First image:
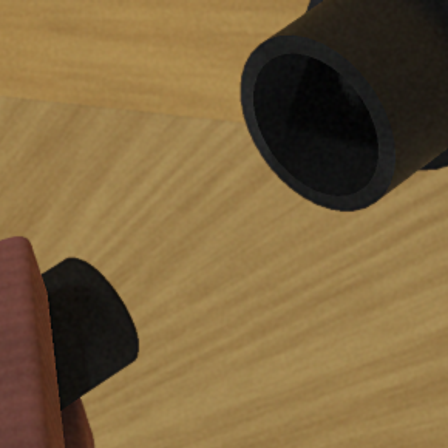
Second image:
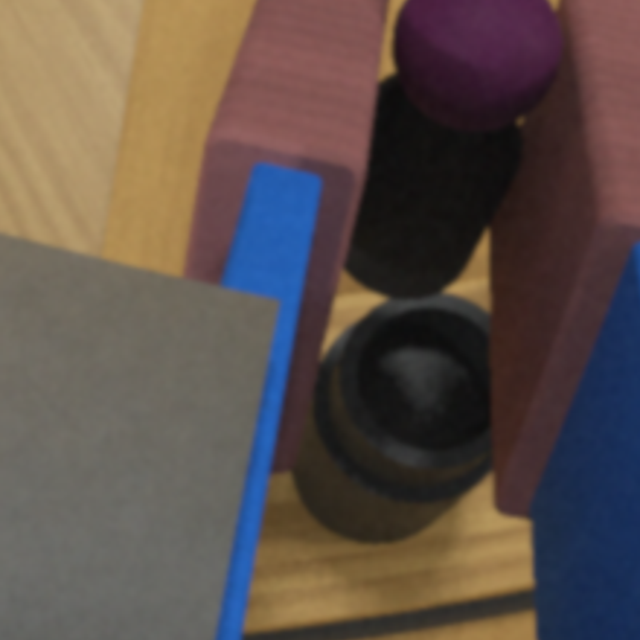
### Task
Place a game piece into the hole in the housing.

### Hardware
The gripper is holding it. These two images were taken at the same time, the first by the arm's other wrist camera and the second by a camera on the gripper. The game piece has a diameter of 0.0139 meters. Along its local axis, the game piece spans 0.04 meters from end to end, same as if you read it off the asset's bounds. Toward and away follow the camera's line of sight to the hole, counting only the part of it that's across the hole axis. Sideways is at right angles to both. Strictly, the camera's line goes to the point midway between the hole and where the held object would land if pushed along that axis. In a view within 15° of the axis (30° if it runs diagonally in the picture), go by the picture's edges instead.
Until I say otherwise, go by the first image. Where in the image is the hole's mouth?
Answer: (312, 127)
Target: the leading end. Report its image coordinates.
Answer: (102, 308)
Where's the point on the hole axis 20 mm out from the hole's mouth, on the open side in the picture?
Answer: (175, 225)
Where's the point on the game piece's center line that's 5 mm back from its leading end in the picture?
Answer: (66, 331)
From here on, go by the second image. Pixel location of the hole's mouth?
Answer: (432, 378)
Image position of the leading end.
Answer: (401, 234)
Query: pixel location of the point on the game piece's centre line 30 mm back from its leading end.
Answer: (467, 69)
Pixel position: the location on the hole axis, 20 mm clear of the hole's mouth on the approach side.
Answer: (466, 327)
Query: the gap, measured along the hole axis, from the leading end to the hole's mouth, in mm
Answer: 28.0 mm
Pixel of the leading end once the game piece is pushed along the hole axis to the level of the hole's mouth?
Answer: (365, 320)
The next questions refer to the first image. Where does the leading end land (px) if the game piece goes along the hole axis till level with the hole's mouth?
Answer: (282, 177)
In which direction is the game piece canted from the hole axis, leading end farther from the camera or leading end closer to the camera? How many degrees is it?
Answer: closer, 2°
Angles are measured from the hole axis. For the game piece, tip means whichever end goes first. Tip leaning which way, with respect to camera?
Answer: Toward the camera.
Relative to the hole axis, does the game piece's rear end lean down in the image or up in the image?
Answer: up
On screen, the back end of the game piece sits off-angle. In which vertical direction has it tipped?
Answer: Up
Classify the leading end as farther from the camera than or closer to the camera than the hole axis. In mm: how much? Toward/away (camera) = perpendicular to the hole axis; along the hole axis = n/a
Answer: farther, 9.7 mm
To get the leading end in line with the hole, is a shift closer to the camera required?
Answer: yes
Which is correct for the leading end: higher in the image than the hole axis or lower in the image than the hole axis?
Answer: lower
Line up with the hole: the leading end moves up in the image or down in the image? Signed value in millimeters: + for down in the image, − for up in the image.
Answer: -2.6
